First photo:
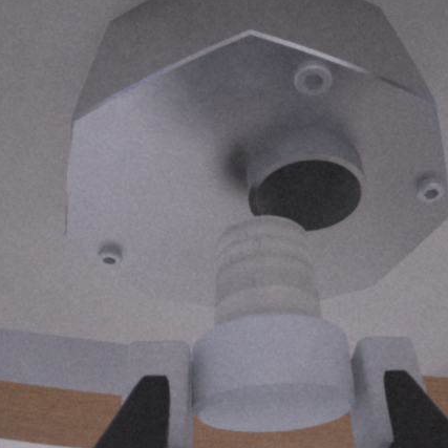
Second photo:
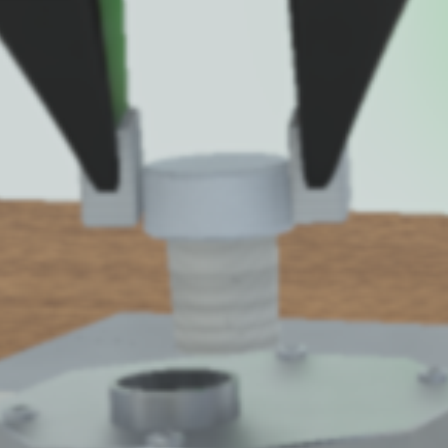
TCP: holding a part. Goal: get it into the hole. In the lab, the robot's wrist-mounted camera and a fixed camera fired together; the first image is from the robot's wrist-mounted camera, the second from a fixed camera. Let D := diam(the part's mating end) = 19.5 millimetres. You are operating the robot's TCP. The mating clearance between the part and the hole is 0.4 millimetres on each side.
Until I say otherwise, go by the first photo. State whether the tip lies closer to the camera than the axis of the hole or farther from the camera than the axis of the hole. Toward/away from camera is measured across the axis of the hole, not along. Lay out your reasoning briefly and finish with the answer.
The first photo: tip at [262, 245], hole at [308, 198]
The second photo: tip at [227, 346], hole at [174, 379]
Let g be the gap along the axis, d the offset away from the first photo's camera, and s the offset to the right in the first photo
s ≈ -10.0 mm
In the first photo it looks 7.8 mm out along the axis: 0.75 g + 0.66 d + 0.05 s = 7.8
In the second photo it looks 5.7 mm out along the axis: 0.98 g + 0.2 d = 5.7
Solving: g = 4.2 mm, d = 7.8 mm
So: farther

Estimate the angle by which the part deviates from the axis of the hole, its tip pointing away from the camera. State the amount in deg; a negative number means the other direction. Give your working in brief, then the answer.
If it were straight, the part would be seen about 54° from end-on
It's seen about 54° from end-on
Its tail end leans 54 - 54 = 0°
So: 0

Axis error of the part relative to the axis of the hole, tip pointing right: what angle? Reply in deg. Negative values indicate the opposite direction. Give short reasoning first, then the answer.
Tip at [262, 245]
30 mm back along its center line: [273, 390]
If it were straight, that would be at [270, 390]
The difference has a component of 2.5 px right
At about 5.91 px/mm, that's 2.5 / 5.91 = 0.4 mm
Its tail end leans asin(0.4 / 30) = 1° that way, so its tip points left
So: -1
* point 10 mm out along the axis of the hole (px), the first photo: [315, 240]
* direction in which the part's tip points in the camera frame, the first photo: [-0.02, -0.89, 0.45]
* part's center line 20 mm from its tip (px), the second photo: [222, 239]
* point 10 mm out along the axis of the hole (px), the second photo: [171, 325]
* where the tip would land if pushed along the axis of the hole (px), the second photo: [228, 368]
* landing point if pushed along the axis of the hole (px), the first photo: [261, 228]
